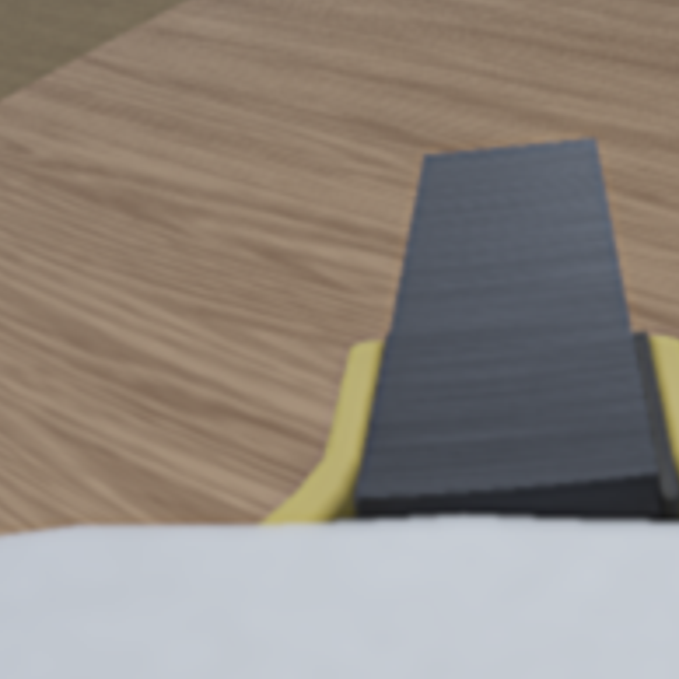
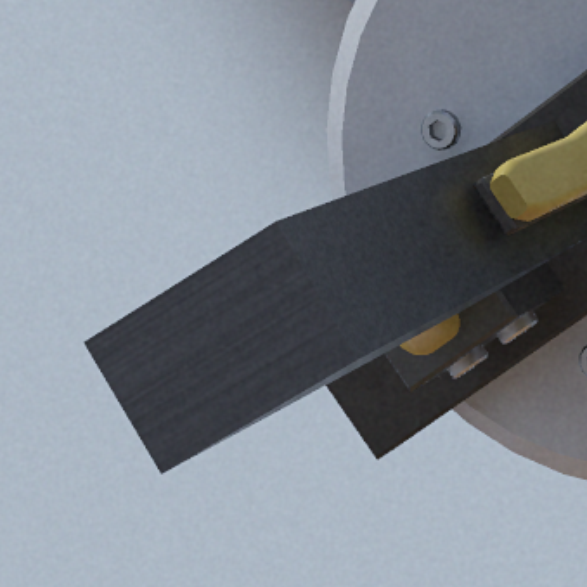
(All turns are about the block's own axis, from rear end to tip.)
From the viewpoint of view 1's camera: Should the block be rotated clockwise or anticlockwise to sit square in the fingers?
clockwise
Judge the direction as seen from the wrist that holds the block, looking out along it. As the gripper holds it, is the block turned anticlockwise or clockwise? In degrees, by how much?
5° anticlockwise
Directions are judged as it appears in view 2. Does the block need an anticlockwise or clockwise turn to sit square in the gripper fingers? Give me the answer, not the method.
anticlockwise
